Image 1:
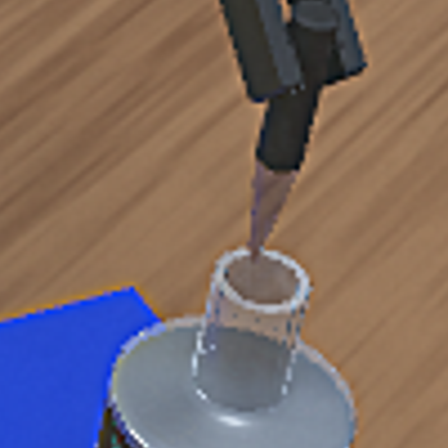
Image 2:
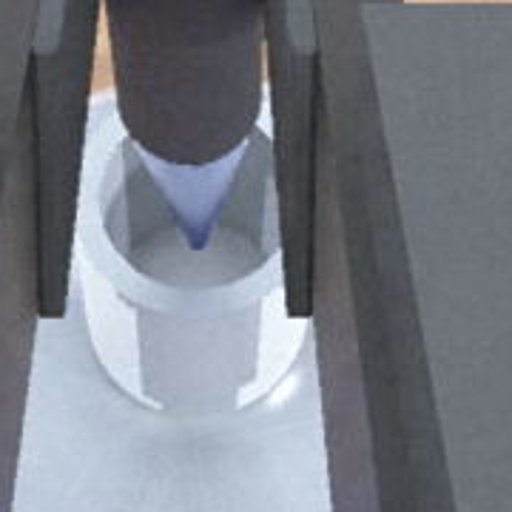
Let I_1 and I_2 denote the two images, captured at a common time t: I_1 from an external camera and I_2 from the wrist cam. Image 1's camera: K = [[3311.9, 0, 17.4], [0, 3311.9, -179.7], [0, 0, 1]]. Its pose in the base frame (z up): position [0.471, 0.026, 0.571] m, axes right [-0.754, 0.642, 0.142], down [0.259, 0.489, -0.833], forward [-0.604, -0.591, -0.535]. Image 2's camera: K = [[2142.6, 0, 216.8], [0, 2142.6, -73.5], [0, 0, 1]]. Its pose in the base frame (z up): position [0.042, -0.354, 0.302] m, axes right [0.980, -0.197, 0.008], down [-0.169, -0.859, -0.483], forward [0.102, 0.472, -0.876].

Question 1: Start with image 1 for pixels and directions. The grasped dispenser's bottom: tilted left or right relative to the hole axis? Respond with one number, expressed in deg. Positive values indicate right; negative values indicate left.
-1

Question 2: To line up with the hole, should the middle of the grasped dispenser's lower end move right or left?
Right

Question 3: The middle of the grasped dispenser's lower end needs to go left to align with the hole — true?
No

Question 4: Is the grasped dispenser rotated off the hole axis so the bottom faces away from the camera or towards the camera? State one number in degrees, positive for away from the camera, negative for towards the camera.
-1

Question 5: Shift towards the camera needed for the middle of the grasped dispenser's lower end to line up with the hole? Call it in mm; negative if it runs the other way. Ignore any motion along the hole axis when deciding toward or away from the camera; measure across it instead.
3.2
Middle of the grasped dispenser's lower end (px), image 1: (252, 259)
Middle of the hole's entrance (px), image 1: (262, 280)
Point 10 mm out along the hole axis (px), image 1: (271, 242)
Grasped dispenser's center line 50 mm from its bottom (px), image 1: (303, 63)
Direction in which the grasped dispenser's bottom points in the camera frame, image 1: [-0.16, 0.84, 0.53]
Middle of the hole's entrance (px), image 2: (196, 196)
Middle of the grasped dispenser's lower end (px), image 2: (197, 239)
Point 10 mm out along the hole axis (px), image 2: (196, 146)
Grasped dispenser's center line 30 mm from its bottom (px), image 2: (188, 75)
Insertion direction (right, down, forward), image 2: [-0.01, 0.48, 0.88]
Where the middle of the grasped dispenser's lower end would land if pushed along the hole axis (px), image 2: (197, 248)
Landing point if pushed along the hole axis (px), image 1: (251, 266)

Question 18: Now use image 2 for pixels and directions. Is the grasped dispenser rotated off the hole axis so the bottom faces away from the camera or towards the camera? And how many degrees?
0 degrees

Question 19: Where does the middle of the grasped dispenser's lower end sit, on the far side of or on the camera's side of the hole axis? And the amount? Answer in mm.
Camera's side, 4.3 mm

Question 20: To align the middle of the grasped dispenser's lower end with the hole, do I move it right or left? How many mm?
0.0 mm
